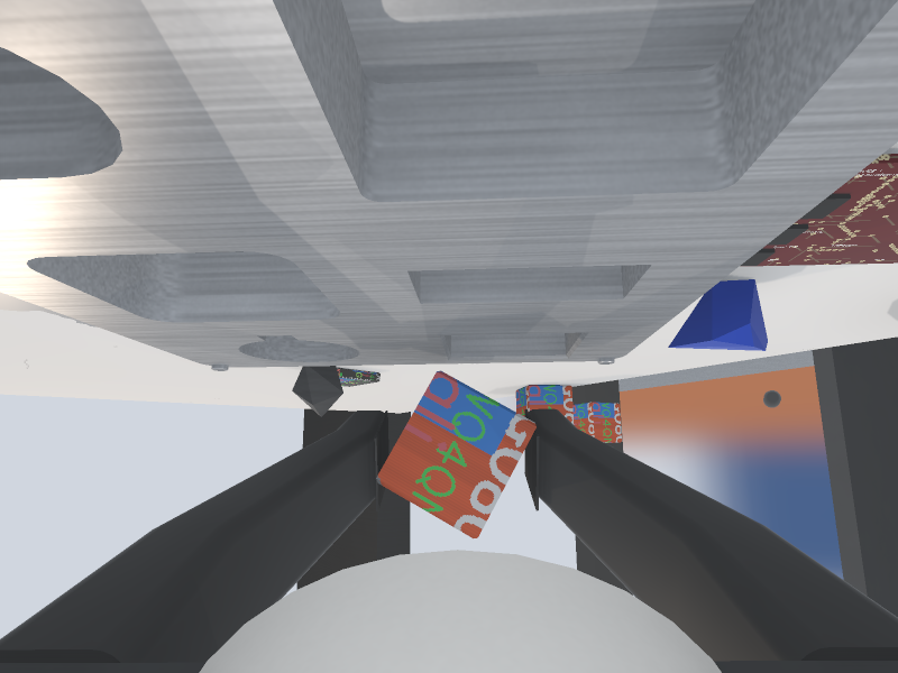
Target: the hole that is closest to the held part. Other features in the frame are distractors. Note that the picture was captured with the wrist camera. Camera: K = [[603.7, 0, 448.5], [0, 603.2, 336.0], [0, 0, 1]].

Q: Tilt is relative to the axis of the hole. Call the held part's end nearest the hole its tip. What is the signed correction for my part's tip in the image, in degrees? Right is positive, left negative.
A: -29.7°
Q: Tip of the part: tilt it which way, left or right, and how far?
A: 29.7° to the left
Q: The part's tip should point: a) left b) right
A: a
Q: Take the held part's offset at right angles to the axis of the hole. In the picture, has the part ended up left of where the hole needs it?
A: Yes
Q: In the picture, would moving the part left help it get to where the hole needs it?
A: No
